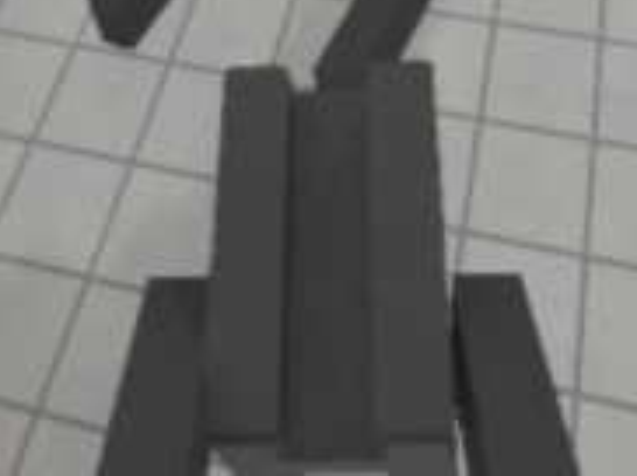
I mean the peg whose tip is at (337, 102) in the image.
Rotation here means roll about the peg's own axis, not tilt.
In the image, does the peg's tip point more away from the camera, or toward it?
away
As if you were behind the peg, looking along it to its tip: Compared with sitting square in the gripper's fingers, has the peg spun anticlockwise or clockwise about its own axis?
anticlockwise
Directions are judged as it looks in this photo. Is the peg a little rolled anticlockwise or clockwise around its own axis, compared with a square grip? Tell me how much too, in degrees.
anticlockwise, 5°
